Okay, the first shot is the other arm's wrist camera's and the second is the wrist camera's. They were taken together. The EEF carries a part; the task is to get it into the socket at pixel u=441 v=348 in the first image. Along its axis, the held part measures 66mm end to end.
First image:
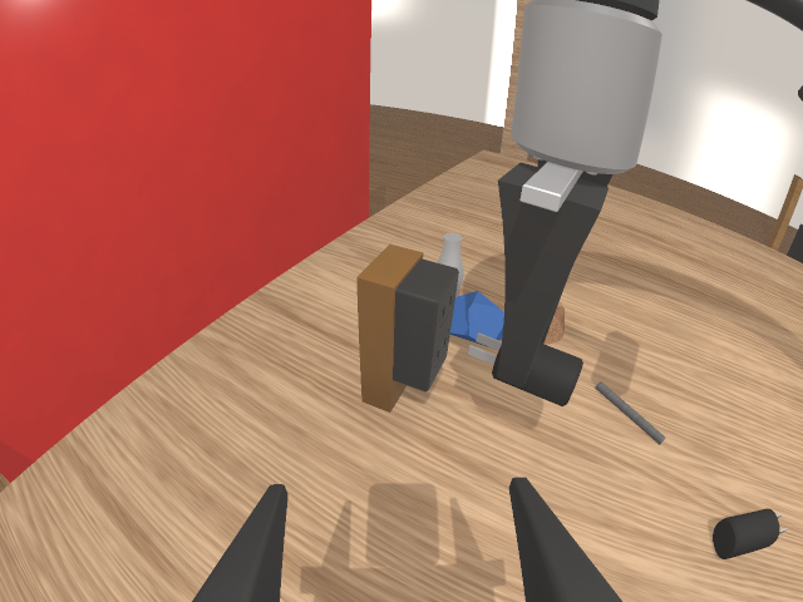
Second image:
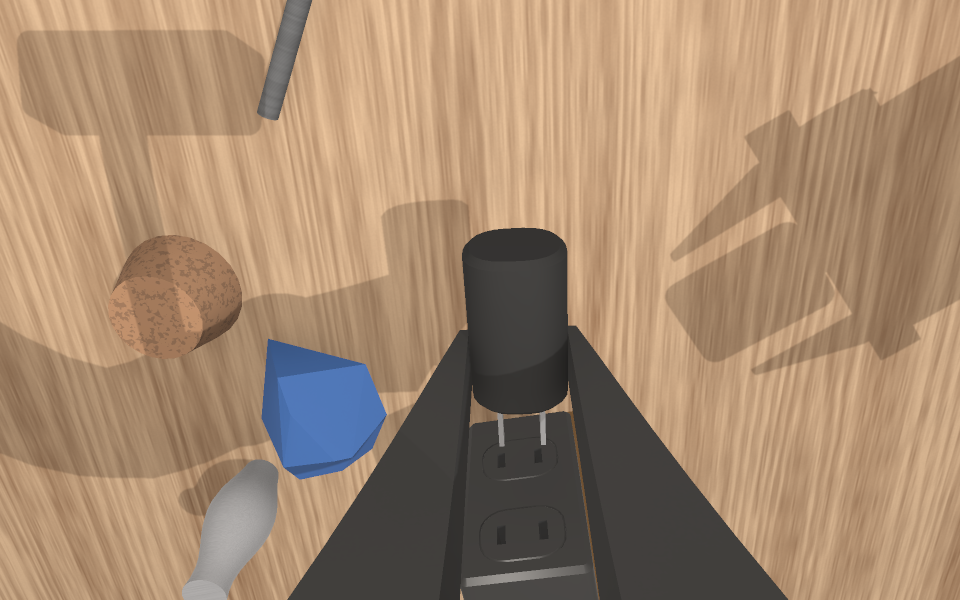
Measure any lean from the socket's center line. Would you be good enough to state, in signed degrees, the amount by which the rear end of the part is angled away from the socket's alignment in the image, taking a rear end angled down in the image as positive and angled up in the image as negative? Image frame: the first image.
+5°
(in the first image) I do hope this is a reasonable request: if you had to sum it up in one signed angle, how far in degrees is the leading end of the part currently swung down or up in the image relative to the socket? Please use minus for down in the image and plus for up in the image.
+5°
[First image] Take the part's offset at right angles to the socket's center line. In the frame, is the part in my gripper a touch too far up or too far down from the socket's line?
up
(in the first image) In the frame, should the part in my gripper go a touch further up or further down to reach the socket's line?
down
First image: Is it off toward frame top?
Yes
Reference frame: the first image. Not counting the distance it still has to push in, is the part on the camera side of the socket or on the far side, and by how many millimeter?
On the camera side, 13.6 mm.
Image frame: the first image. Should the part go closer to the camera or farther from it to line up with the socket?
Farther
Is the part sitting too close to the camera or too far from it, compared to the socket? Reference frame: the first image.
Too close
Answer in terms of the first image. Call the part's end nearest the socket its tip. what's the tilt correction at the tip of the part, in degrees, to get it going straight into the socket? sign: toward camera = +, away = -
+5°
